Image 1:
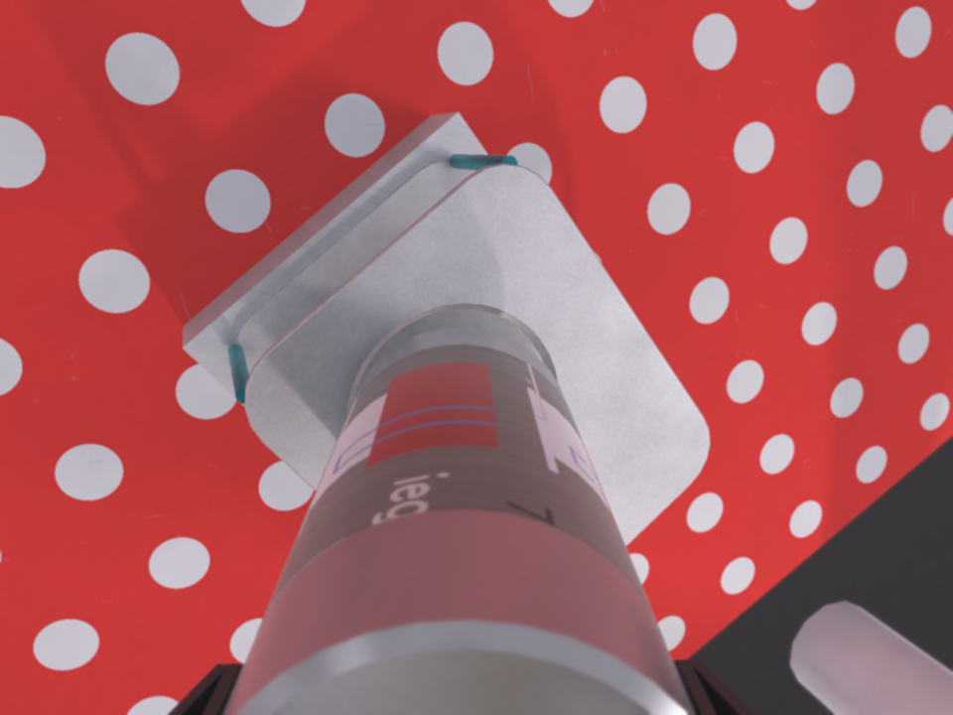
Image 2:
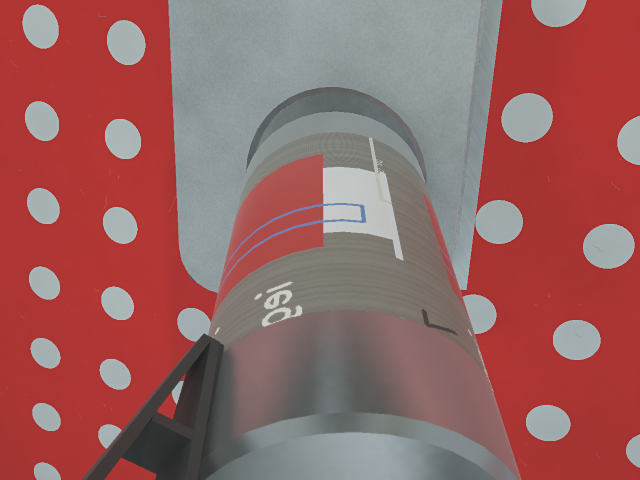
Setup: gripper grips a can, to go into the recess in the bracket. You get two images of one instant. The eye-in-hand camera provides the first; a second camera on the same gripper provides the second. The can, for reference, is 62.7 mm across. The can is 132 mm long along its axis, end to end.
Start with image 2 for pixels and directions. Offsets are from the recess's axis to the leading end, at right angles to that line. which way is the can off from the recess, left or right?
right

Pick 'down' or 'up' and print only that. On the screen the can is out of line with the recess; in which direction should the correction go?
up

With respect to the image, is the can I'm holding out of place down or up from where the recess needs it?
down

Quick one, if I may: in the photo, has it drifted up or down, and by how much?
Down, 2 mm

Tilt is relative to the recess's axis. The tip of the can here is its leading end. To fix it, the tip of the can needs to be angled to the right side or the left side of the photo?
It needs to be angled to the right side.

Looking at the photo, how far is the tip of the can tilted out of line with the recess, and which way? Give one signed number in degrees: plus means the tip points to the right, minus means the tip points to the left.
-15°

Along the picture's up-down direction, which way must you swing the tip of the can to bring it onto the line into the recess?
Downward
